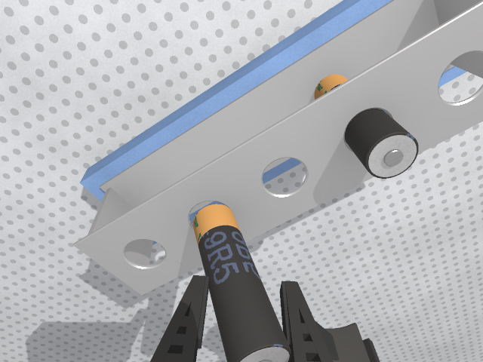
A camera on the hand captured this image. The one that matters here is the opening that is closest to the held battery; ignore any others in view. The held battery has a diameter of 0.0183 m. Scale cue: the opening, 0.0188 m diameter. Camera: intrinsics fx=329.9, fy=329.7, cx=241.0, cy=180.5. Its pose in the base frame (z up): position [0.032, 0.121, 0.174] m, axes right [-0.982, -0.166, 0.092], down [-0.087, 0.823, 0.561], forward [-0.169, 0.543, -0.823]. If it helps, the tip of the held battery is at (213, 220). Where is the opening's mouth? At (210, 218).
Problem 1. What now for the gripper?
Tilt the held battery's tail end 11° left, pivoting on its tip. Move the held battery 1 mm left. Then guide it straight in.

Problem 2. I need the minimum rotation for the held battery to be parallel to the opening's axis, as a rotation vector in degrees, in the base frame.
[-2, 11, 0]

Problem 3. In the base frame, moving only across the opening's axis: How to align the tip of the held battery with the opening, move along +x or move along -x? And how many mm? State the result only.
+x, 1 mm

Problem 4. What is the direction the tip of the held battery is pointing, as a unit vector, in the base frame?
[0.18, 0.04, -0.98]
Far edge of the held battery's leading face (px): (213, 236)
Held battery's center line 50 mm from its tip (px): (246, 319)
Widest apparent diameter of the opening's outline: 42 px
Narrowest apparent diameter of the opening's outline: 32 px
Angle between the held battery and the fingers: 18°
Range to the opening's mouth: 14.8 cm
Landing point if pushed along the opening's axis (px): (213, 217)
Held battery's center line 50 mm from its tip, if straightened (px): (216, 325)
